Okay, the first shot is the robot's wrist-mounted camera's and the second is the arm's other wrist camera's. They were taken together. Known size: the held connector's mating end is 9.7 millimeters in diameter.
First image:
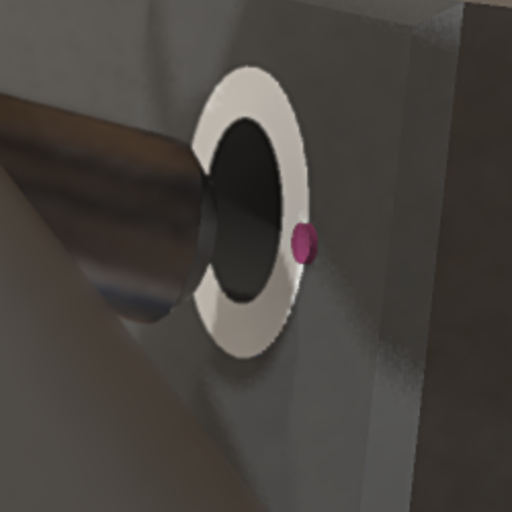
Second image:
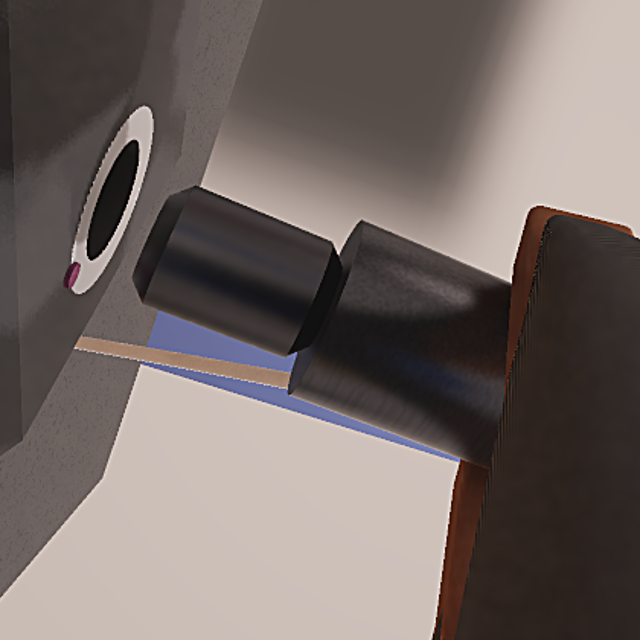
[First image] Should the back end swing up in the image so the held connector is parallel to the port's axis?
No

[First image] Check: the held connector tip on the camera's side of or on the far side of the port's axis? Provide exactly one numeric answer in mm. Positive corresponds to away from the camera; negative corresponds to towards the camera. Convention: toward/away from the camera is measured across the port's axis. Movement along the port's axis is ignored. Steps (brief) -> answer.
The first image: leading end at (187, 237), port at (242, 209)
The second image: leading end at (150, 236), port at (113, 199)
Let g be the gap along the axis, d the offset away from the first image's camera, and s the offset downward in the first image
s ≈ 1.8 mm
In the first image it looks 2.6 mm out along the axis: 0.92 g + 0.4 d = 2.6
In the second image it looks 1.8 mm across the axis (down is positive): -0.88 d - 0.47 s = 1.8
Solving: g = 4.1 mm, d = -3.0 mm
So: -3.0

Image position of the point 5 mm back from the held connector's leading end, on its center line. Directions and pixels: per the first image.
(94, 213)

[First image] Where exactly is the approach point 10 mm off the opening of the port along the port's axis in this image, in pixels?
(60, 188)

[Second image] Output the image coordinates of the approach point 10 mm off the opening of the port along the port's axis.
(239, 241)

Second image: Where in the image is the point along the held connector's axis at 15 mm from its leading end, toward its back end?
(337, 310)

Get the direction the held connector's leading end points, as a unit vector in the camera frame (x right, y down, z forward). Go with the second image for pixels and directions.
[-0.89, -0.39, -0.25]

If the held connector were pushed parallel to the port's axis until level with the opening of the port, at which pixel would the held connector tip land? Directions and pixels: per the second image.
(96, 219)

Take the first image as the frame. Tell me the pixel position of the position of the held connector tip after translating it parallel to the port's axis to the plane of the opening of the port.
(265, 246)

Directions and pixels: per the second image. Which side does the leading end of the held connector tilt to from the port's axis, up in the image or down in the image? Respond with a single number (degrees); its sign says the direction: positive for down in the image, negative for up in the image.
-4

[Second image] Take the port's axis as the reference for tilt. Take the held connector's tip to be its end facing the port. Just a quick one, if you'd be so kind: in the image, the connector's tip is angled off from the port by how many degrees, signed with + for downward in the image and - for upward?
-4°

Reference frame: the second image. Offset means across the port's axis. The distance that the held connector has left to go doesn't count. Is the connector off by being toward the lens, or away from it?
Toward the lens, 2.9 mm.

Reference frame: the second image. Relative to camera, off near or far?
Near
